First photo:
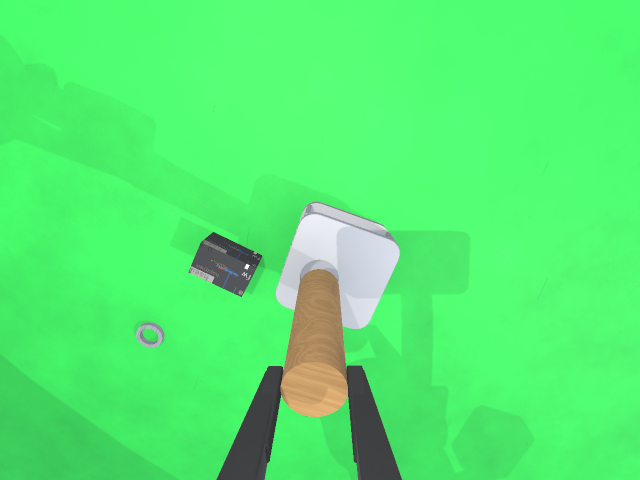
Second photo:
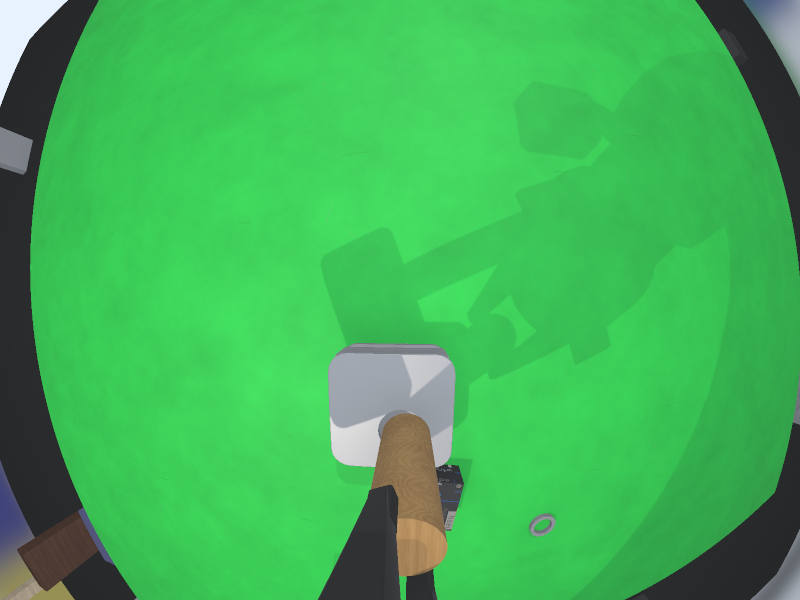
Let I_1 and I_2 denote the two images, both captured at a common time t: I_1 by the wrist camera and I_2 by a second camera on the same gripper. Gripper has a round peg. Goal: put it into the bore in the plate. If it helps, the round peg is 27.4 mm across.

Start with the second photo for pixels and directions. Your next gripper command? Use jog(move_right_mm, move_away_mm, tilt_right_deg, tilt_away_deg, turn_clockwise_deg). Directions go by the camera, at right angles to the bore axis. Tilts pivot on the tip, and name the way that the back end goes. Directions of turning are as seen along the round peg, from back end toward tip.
jog(-3.0, 1.2, 0, 0, 0)
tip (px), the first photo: (319, 287)
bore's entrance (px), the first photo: (319, 277)
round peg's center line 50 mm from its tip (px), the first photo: (317, 328)
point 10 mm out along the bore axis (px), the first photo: (318, 283)
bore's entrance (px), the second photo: (401, 431)
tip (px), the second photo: (406, 435)
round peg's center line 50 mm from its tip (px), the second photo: (405, 480)
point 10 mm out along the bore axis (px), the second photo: (400, 437)
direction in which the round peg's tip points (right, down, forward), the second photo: [0.03, 0.00, 1.00]
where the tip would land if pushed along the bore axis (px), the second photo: (406, 429)
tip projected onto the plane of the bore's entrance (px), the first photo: (319, 281)
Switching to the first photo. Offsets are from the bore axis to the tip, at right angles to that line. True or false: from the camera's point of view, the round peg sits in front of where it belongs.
False
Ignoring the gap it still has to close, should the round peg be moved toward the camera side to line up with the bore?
Yes
